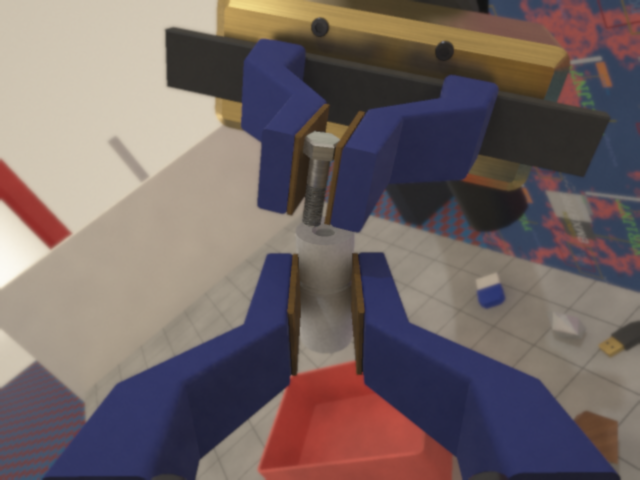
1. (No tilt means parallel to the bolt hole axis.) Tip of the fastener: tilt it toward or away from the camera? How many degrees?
Toward, 2°
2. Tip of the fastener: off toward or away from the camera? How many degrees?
Away, 2°
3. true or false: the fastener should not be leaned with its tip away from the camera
true
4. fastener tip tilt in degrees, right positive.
-8
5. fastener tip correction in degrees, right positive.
8
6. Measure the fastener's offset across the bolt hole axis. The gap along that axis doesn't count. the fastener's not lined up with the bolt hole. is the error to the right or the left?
to the left
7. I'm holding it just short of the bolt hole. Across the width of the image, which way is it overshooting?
To the left.
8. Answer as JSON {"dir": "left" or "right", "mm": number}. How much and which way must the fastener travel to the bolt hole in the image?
{"dir": "right", "mm": 2.8}
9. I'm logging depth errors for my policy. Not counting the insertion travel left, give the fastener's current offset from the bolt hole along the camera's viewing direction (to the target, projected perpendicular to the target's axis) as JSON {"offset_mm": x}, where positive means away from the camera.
{"offset_mm": -8.8}
